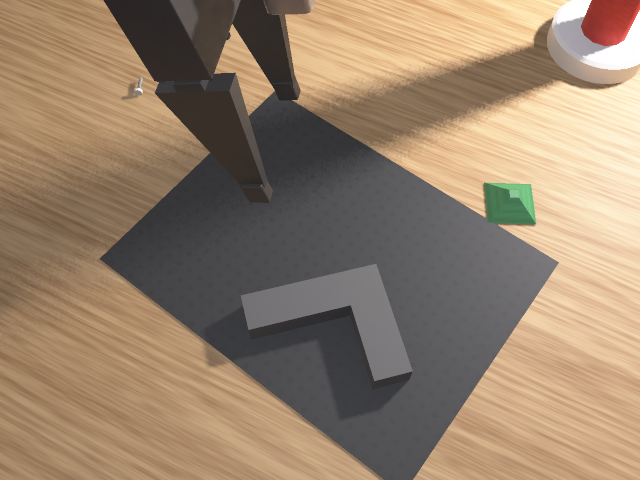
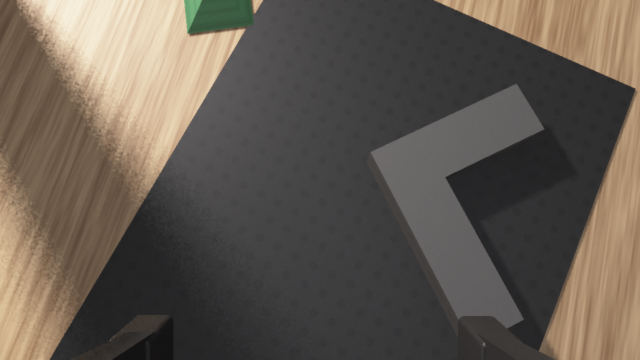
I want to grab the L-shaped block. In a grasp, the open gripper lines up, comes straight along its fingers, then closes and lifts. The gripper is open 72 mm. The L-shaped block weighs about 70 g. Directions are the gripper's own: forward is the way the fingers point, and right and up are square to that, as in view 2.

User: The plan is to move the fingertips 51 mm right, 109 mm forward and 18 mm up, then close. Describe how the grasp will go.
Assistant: It's held firmly, and lifts cleanly.

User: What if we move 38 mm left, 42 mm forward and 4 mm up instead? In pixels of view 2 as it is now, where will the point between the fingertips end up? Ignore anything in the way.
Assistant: (206, 281)

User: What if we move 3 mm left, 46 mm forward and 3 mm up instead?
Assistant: (309, 279)

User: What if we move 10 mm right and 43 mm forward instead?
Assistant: (345, 291)

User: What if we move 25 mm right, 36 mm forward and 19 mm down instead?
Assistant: (390, 353)
